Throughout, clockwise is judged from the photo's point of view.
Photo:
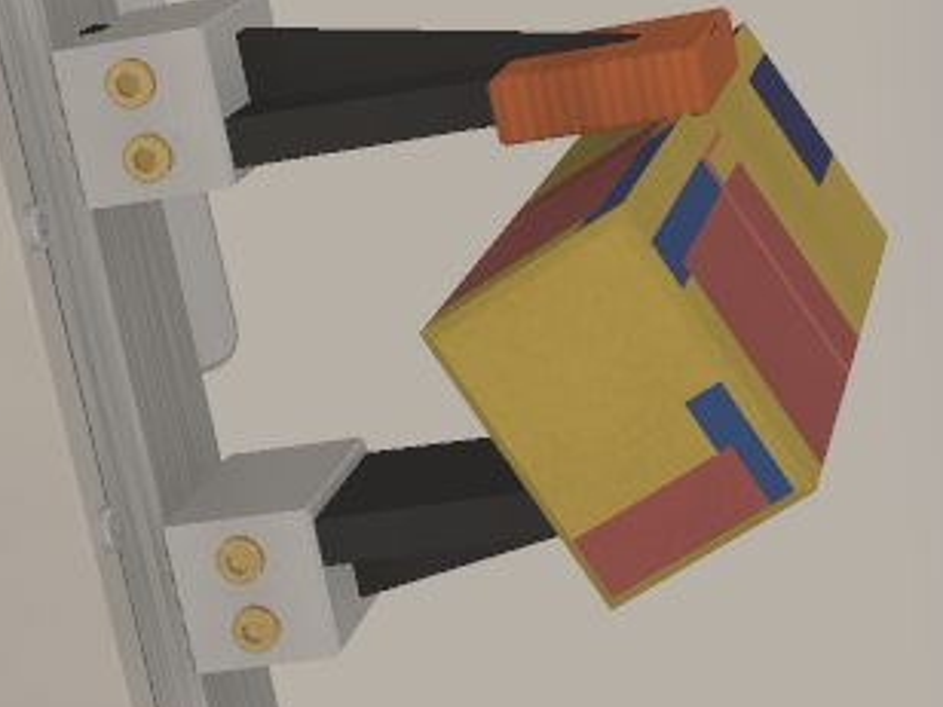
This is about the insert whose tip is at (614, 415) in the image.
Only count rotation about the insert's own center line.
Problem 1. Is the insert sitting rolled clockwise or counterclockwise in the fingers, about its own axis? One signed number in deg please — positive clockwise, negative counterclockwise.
-24
